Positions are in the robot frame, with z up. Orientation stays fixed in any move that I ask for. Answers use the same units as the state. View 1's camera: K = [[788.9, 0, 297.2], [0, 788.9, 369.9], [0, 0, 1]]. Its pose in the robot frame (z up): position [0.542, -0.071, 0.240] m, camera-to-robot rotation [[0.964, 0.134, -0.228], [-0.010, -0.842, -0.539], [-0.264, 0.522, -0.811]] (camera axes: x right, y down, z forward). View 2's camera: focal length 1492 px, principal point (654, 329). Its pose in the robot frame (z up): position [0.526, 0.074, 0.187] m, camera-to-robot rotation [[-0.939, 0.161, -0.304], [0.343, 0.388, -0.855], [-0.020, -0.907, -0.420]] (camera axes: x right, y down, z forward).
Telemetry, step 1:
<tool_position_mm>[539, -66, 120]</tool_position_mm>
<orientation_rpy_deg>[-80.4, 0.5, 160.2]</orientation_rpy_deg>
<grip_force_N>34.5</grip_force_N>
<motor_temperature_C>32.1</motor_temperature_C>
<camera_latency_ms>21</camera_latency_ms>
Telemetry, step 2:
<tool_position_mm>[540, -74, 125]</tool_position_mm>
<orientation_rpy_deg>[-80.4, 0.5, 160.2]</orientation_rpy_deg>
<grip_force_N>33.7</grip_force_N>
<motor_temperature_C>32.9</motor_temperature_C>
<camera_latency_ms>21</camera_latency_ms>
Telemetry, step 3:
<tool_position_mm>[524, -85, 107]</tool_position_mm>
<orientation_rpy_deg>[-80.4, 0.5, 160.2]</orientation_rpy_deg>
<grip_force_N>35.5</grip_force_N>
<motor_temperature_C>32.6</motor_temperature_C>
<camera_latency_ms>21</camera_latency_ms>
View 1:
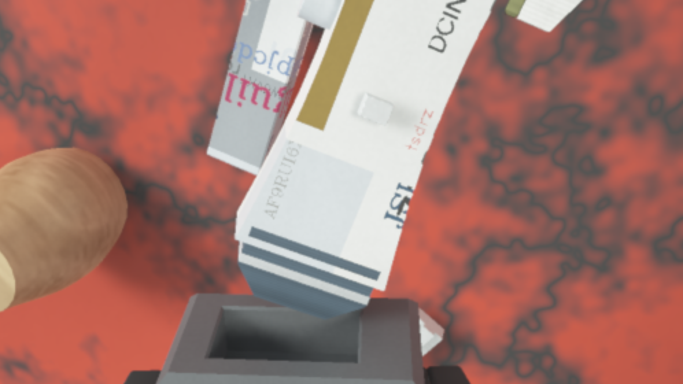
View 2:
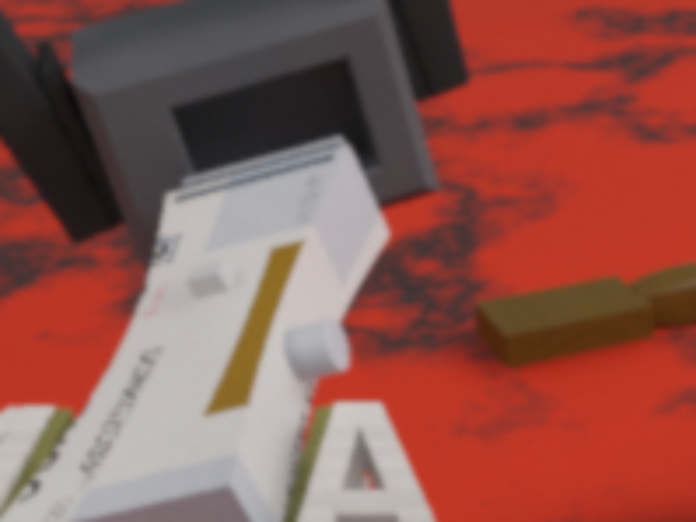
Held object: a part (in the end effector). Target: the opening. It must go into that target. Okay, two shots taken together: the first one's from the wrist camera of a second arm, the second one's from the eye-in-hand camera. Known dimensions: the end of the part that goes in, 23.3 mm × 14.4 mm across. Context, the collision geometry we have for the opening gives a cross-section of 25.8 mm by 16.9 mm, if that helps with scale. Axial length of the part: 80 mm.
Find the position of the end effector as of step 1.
[539, -66, 120]
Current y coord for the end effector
-85 mm
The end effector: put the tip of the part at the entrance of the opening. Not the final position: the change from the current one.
[1, -4, 5]
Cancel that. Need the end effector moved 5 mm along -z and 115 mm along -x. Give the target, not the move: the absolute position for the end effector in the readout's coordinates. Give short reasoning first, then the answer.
Now at [524, -85, 107]
Move by [-115, 0, -5]
x: 524 - 115 = 409
y: -85 + 0 = -85
z: 107 - 5 = 102
Answer: [409, -85, 102]
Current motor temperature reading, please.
32.6 C
